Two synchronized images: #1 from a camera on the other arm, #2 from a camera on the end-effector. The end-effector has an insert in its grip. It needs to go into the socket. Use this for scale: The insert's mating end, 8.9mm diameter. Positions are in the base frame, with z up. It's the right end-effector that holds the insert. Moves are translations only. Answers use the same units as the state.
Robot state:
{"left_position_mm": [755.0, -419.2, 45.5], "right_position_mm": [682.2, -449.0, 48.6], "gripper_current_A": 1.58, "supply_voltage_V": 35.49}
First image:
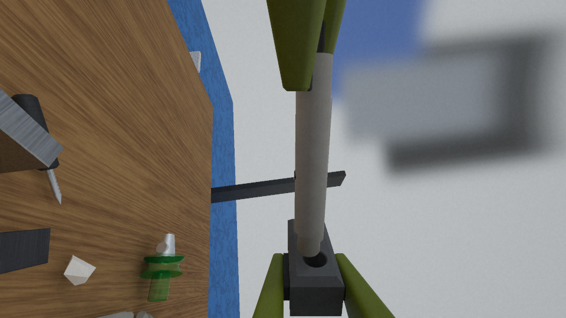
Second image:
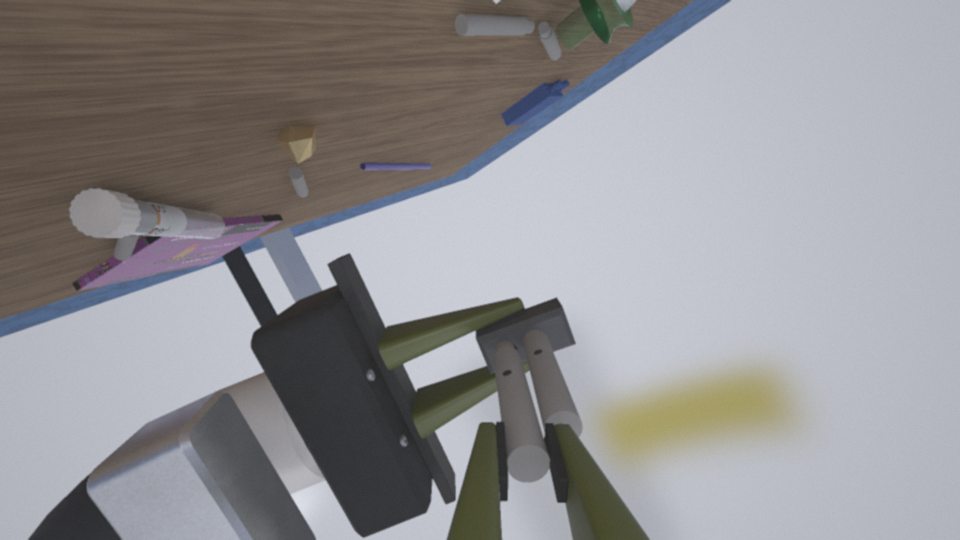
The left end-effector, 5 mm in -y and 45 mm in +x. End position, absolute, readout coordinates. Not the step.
[800.0, -424.2, 45.5]
